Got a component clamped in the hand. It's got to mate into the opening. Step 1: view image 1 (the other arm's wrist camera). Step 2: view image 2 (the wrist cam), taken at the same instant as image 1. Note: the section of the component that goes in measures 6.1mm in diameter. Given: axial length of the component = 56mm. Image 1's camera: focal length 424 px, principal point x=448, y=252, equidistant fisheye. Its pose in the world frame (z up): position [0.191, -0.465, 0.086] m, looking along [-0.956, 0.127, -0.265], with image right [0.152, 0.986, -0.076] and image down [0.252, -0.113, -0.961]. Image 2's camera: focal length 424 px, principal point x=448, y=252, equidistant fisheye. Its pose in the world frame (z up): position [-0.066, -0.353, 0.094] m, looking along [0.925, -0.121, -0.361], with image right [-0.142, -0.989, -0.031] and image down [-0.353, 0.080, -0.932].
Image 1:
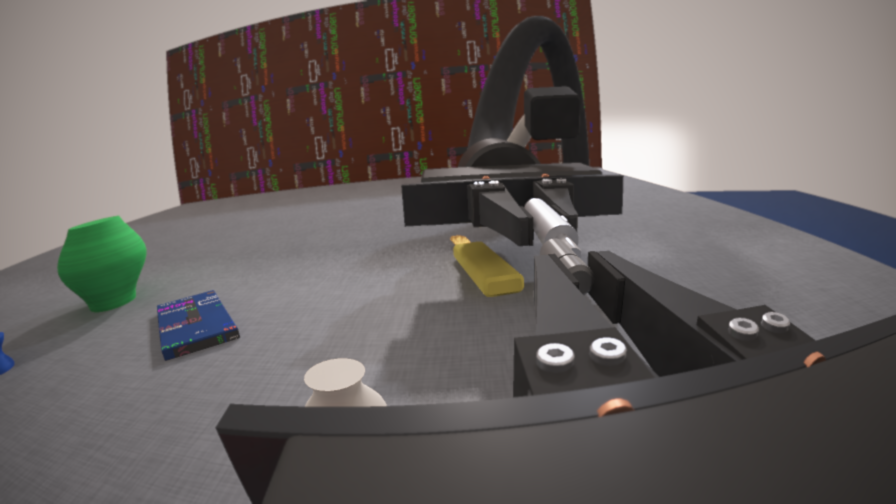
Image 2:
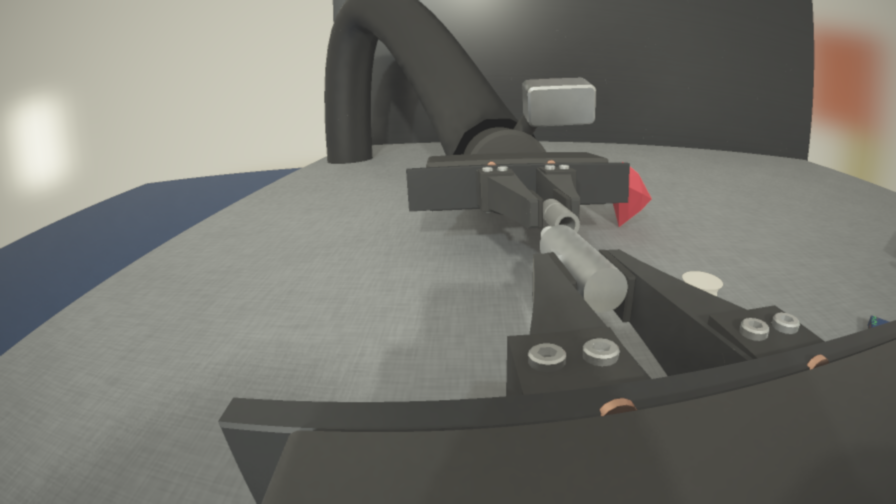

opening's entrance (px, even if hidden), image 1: x=554, y=252
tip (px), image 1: x=573, y=255
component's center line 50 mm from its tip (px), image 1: x=538, y=214
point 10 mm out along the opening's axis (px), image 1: x=546, y=243
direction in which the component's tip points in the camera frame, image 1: [0.03, 0.36, -0.93]
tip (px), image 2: x=548, y=234
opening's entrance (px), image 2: x=567, y=225
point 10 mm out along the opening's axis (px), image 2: x=575, y=233
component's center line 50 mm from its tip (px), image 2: x=597, y=281
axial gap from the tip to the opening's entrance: 2 mm
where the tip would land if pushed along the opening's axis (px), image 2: x=547, y=232
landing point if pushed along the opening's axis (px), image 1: x=575, y=258
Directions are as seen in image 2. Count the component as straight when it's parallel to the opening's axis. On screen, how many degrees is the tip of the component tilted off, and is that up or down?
3°, down
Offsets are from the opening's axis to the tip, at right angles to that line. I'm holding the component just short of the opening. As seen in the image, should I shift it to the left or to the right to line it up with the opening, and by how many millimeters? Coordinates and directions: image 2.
To the right, 7 mm
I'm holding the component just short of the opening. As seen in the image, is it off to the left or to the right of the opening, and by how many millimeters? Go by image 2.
To the left, 7 mm
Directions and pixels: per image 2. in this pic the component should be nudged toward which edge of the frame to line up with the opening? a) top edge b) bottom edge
a
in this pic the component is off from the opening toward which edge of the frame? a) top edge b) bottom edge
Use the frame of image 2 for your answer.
b
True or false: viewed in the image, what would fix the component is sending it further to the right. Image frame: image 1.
False
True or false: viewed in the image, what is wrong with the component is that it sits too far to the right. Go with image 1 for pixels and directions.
True
